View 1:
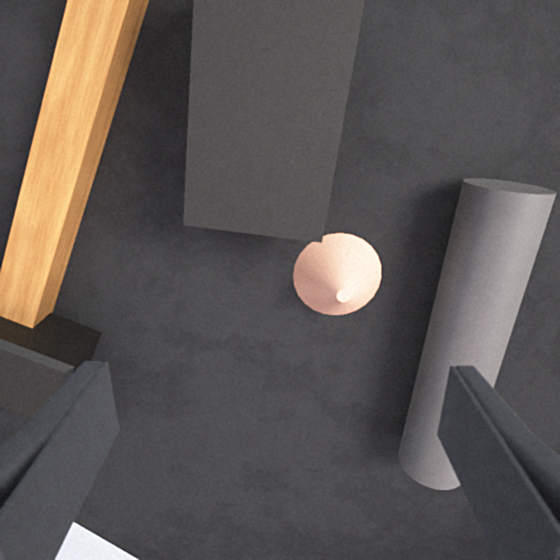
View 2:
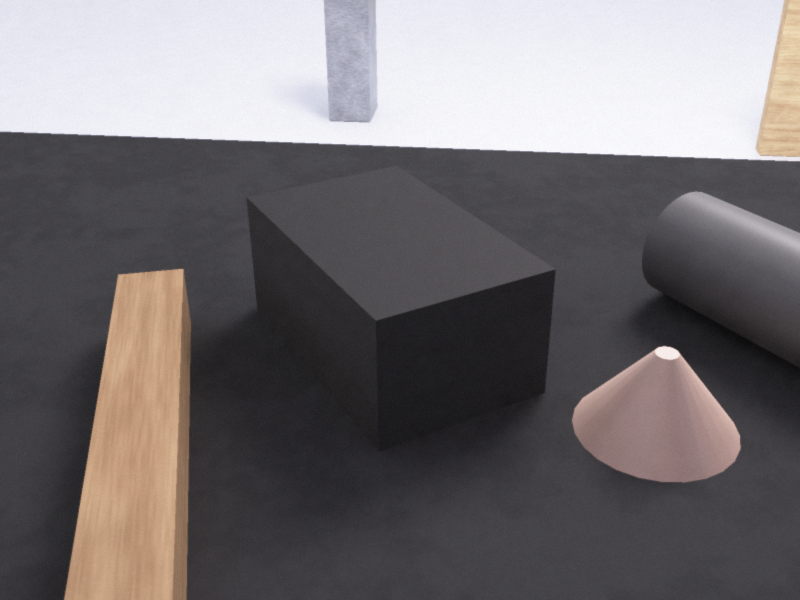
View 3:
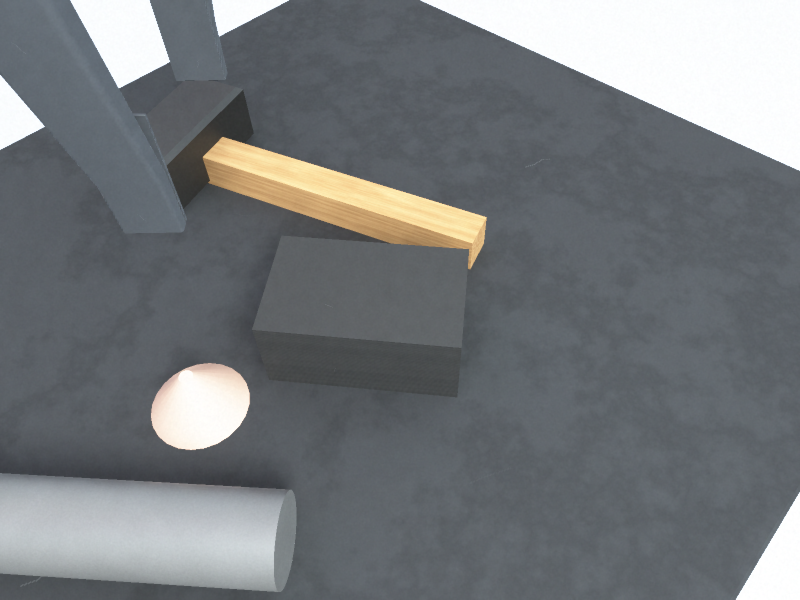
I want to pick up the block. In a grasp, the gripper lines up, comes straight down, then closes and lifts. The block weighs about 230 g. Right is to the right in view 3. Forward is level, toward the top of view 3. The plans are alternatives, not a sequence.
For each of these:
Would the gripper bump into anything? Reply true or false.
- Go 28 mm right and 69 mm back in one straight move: false
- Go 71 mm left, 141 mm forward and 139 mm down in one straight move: true
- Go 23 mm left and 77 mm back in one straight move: false
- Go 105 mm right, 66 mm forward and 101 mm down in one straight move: true
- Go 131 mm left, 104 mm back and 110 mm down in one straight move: false
